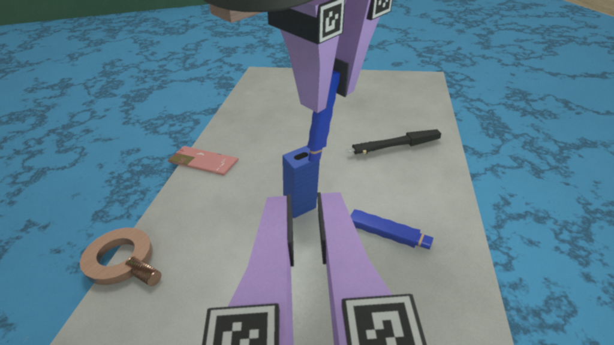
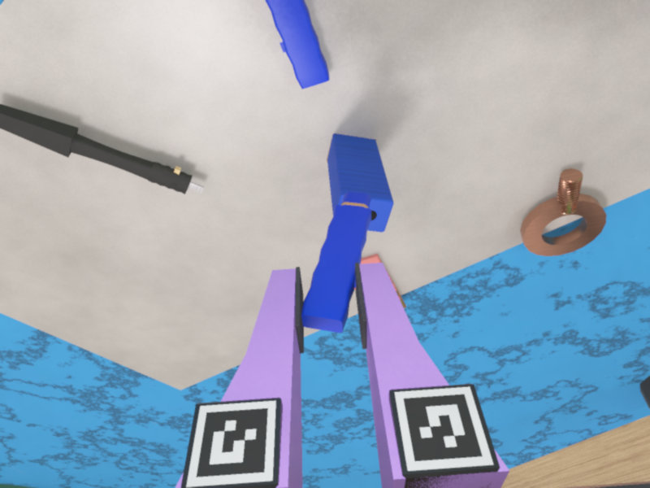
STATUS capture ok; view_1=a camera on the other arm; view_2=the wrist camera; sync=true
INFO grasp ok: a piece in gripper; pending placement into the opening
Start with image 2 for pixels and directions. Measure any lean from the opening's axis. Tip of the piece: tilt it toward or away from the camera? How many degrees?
Away, 3°

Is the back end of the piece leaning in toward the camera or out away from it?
away

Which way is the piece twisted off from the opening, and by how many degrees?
Counterclockwise, 14°

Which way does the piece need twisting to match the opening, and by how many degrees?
Clockwise, 14°

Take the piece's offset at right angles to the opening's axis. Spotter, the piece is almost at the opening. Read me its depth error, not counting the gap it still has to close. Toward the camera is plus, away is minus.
+9.4 mm

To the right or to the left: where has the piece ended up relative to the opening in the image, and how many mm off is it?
To the left, 0.9 mm

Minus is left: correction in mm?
0.9 mm

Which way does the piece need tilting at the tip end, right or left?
Left
